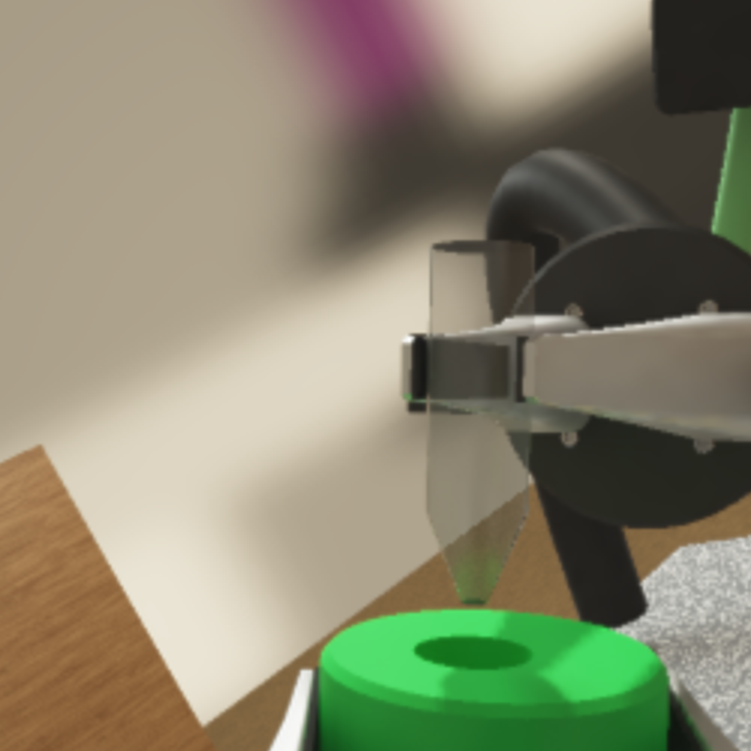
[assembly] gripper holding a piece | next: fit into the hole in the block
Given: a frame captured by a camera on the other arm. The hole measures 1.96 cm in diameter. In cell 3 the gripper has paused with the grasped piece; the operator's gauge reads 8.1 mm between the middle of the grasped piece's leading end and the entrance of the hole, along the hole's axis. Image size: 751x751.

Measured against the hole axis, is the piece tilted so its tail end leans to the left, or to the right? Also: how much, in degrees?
0°
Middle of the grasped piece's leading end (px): (474, 602)
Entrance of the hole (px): (473, 651)
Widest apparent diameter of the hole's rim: 120 px
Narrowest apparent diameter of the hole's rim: 34 px
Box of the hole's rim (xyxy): [413, 635, 533, 669]
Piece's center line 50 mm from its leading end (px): (481, 294)
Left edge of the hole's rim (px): (413, 648)
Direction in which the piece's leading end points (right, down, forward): [-0.02, 1.00, 0.05]
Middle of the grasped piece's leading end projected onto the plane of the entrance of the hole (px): (473, 651)
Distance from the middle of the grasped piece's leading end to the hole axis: 0.0 mm
